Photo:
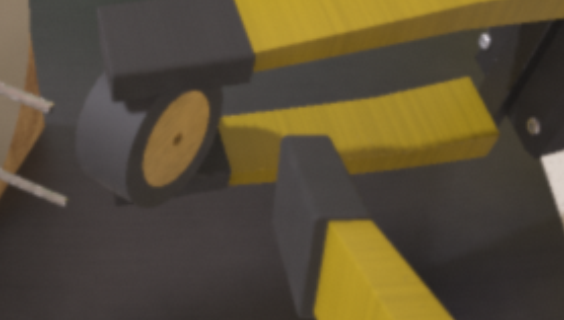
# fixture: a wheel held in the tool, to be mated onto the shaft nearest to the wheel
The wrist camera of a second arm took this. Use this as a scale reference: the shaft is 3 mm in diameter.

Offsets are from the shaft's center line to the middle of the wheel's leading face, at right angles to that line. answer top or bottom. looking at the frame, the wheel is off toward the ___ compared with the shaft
top
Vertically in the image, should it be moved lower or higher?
Lower
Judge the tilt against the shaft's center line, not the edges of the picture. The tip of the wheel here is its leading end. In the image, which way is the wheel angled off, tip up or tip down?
Tip up
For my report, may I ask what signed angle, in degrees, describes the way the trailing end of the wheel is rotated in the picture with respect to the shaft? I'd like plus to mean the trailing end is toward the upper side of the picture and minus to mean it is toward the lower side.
-7°
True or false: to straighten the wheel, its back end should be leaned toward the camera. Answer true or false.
false
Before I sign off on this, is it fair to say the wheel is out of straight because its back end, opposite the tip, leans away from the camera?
No
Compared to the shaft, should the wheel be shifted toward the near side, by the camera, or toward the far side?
Toward the near side, 5.7 mm.
